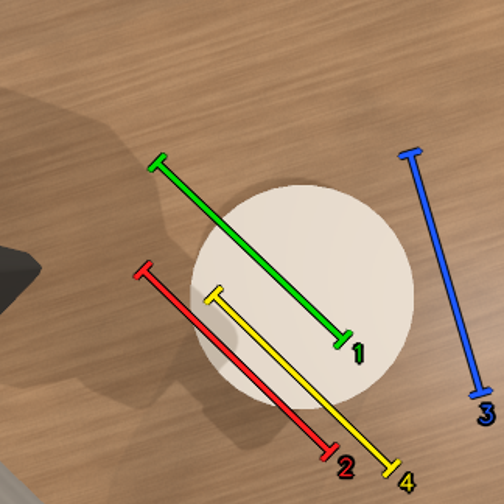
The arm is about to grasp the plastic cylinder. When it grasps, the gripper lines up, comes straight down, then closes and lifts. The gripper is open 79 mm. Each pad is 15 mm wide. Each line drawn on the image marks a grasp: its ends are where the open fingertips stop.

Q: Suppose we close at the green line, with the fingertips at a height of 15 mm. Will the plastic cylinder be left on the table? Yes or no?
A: Yes
